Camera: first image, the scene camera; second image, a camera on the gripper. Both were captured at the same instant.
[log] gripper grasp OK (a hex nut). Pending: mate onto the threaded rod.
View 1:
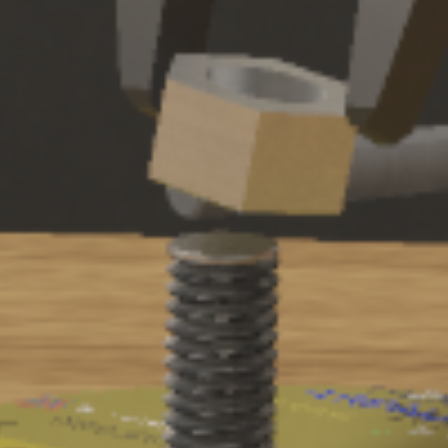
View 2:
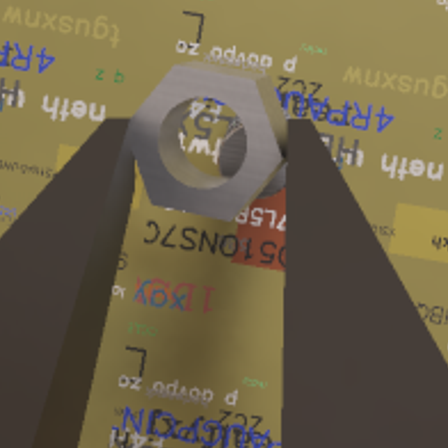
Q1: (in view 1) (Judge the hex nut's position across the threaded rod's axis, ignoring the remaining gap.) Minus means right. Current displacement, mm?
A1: -2.3 mm
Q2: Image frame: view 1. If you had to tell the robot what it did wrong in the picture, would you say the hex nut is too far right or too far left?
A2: I'd say it's too far right.
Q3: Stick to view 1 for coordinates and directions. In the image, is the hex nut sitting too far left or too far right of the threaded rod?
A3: Right
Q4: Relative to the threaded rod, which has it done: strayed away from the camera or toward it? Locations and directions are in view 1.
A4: toward
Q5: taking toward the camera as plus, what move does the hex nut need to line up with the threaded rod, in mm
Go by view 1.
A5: -6.5 mm
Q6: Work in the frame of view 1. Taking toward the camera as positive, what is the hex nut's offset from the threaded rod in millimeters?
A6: 6.5 mm
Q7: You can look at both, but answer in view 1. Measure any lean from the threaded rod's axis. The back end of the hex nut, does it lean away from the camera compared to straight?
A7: No
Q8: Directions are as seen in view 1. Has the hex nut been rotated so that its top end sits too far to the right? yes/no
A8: yes
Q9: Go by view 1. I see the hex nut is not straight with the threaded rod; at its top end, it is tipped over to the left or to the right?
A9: It is tipped to the right.
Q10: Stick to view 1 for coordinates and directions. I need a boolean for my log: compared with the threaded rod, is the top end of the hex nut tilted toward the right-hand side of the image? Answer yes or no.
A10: yes
